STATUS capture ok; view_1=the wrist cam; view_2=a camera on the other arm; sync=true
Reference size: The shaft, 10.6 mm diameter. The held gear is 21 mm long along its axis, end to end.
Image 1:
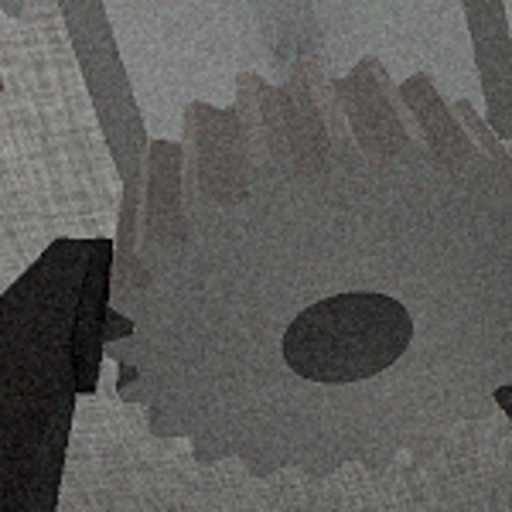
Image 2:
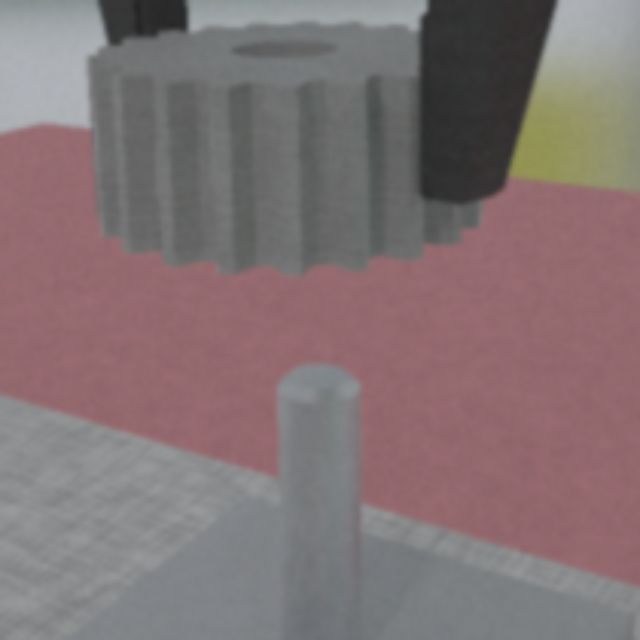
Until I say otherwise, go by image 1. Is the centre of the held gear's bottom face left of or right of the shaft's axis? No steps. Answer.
Left

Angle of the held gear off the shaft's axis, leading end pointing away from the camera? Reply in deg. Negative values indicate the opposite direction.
-2.0

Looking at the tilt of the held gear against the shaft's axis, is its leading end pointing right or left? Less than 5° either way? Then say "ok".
ok
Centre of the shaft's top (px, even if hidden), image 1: (331, 152)
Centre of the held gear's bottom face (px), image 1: (317, 231)
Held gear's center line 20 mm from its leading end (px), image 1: (347, 336)
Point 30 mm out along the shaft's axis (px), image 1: (370, 268)
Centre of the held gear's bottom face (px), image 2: (289, 208)
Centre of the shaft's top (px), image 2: (318, 375)
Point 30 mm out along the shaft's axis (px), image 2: (315, 146)
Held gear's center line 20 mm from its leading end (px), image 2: (285, 53)
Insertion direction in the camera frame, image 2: [0.02, 0.98, 0.20]
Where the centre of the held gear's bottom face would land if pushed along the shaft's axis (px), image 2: (292, 365)
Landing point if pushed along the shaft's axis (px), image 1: (298, 154)

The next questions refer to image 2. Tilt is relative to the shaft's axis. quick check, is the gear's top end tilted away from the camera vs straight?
no

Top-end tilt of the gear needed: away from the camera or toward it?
The top end needs tilting 2.1° away from the camera.
